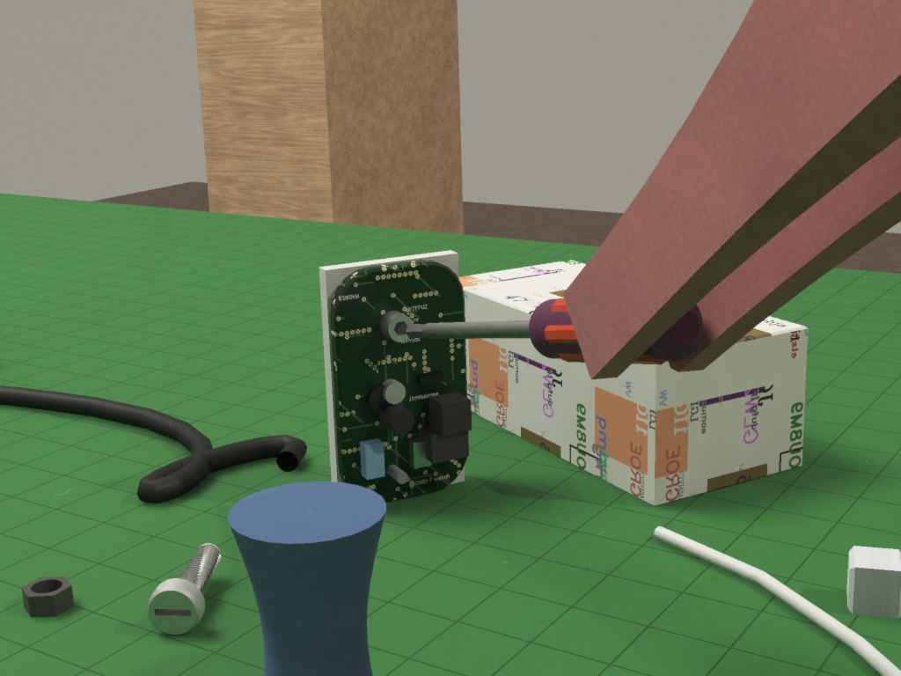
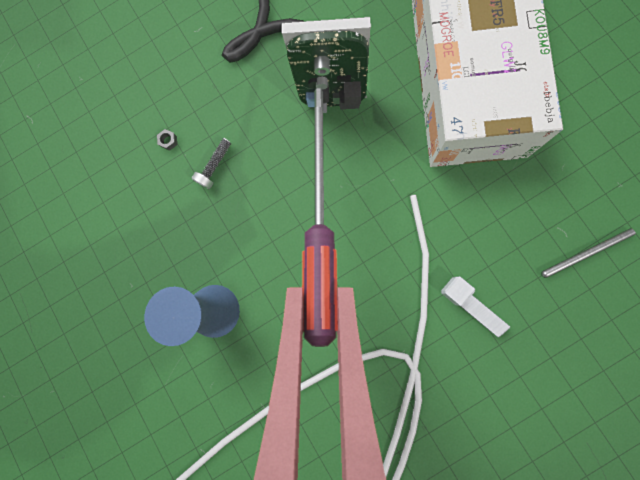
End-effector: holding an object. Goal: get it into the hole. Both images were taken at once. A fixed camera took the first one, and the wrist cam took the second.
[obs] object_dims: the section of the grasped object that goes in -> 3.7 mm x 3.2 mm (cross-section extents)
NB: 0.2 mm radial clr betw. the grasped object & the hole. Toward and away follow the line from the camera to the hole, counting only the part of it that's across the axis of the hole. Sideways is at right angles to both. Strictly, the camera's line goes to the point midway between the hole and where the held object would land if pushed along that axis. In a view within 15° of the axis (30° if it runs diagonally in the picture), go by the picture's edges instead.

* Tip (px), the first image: (411, 331)
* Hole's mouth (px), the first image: (401, 328)
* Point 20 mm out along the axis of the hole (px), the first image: (436, 346)
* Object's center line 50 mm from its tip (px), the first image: (510, 329)
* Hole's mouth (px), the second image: (322, 71)
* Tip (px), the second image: (318, 90)
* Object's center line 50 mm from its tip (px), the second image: (319, 191)
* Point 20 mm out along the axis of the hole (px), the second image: (322, 113)
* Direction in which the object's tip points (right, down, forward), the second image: [-0.01, -0.94, 0.35]
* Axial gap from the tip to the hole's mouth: 10.0 mm
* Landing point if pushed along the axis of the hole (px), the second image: (318, 69)
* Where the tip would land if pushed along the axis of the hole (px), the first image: (395, 322)
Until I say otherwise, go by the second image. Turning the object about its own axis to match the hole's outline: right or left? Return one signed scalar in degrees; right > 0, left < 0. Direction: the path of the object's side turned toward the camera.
-5
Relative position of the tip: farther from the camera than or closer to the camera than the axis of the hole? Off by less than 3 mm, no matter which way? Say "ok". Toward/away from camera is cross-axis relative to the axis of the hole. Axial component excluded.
ok
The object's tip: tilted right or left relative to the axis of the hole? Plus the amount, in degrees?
0°
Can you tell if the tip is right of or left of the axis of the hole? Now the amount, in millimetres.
Left, 1.7 mm
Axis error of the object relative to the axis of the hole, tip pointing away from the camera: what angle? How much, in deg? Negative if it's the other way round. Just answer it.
13
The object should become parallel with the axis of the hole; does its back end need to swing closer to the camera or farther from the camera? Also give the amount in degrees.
Farther, 13°
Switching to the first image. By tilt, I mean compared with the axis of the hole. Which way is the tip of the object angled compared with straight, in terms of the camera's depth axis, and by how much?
Away from the camera, 7°
